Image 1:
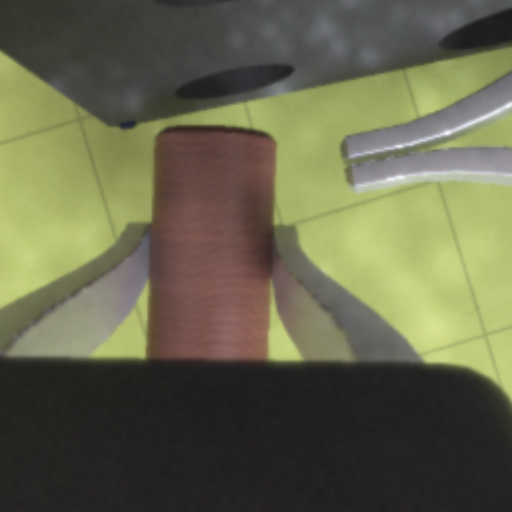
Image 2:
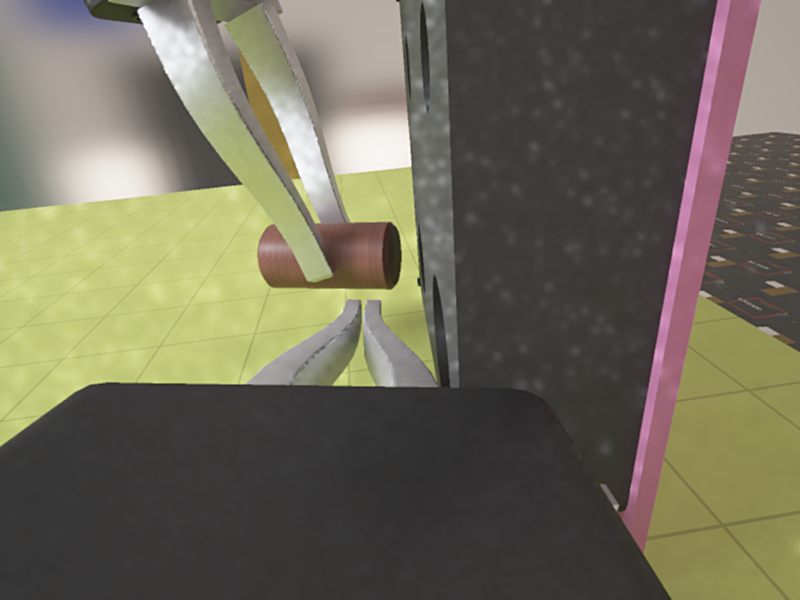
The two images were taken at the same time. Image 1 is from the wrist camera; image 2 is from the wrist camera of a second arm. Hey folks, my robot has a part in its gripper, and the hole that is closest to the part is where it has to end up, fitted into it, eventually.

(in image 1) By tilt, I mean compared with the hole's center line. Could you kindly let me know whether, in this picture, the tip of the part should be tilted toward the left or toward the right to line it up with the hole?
The tip should be tilted toward the left.
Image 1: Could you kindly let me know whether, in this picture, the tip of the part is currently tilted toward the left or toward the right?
The tip is tilted toward the right.
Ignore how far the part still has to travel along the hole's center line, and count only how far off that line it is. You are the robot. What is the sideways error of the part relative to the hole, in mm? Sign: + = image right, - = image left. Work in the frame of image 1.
-7 mm
